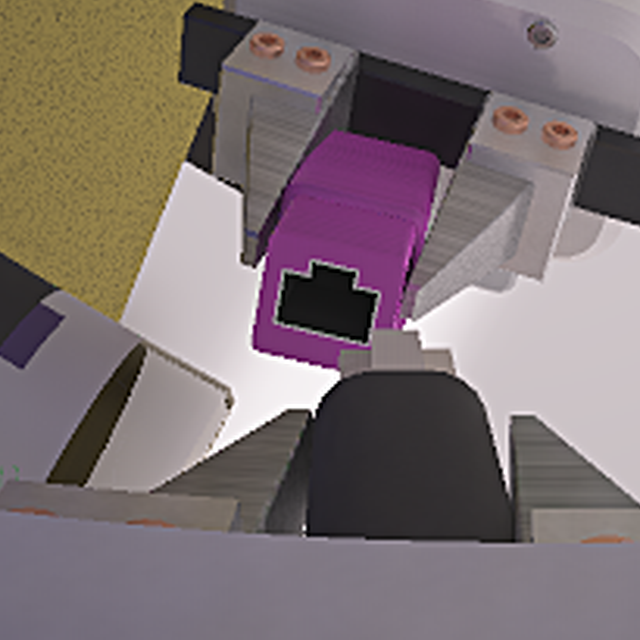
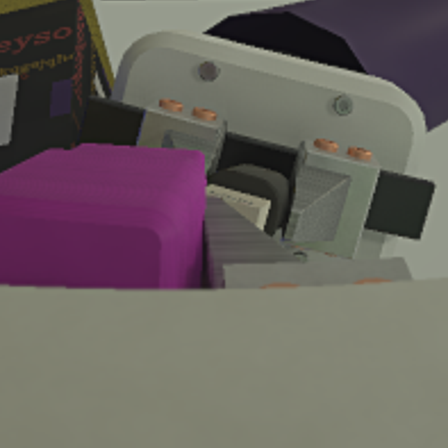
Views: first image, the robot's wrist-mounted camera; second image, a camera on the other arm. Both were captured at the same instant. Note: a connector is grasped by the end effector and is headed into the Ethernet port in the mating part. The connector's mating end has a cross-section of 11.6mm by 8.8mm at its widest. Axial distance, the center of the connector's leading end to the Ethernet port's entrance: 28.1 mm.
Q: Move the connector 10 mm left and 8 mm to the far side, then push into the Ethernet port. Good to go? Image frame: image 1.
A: Not yet. Tilt the connector's tail end 6 degrees left and 7 degrees to the far side, pivoting on its tip. Twist it 12 degrees clockwise, as seen from its tail end. Then make that move, and slide it straight in.

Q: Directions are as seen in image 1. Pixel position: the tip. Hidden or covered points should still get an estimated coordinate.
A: (395, 377)

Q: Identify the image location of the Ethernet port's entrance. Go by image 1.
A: (326, 307)

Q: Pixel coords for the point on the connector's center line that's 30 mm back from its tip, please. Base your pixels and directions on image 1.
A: (407, 509)

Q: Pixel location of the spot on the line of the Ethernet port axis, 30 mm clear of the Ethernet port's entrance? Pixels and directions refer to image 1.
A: (283, 416)

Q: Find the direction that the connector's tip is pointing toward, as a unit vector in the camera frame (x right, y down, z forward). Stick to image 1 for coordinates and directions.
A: [-0.12, -0.12, 0.98]

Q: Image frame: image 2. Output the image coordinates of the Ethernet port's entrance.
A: (138, 207)

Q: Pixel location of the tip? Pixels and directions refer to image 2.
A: (224, 217)

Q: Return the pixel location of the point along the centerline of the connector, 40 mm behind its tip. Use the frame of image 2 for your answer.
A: (253, 198)

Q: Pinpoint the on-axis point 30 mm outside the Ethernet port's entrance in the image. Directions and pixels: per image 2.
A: (164, 173)

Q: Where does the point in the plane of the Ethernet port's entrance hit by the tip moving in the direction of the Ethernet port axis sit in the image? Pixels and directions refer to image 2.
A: (212, 259)

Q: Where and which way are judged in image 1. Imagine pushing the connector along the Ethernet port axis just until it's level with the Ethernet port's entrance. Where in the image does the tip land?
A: (417, 279)

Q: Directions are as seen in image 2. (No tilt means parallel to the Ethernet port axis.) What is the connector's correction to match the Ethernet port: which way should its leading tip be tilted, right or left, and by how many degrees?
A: Right, 6 degrees

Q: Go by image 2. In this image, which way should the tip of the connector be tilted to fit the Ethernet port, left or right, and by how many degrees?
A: Right, 6 degrees
